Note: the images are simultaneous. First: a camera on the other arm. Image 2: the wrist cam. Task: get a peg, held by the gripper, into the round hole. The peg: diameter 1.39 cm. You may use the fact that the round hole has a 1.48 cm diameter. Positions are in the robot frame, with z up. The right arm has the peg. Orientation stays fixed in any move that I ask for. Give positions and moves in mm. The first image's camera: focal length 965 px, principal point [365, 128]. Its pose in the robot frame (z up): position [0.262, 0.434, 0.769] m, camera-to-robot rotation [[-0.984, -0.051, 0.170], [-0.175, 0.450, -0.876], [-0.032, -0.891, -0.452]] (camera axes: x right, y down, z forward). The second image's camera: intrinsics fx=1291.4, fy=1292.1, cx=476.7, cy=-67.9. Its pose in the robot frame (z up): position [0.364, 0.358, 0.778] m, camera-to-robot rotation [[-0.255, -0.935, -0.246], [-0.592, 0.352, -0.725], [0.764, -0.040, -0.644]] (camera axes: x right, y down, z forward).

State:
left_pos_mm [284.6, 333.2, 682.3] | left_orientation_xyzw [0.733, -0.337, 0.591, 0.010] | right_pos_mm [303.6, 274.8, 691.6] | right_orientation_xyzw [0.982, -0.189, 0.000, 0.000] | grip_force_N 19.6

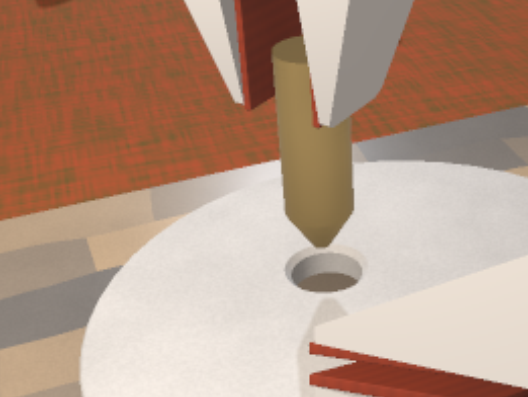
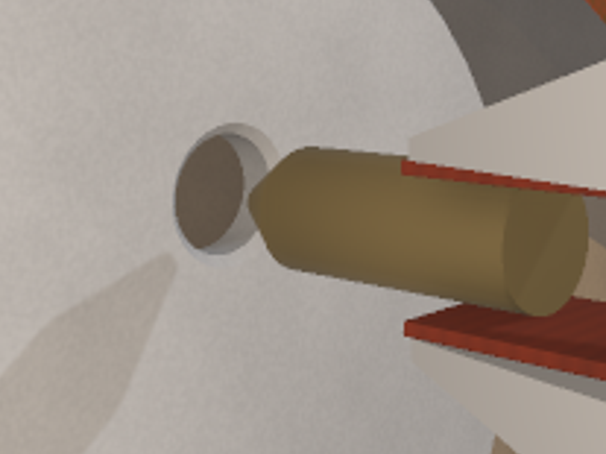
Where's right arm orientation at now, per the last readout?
[0.982, -0.189, 0.000, 0.000]
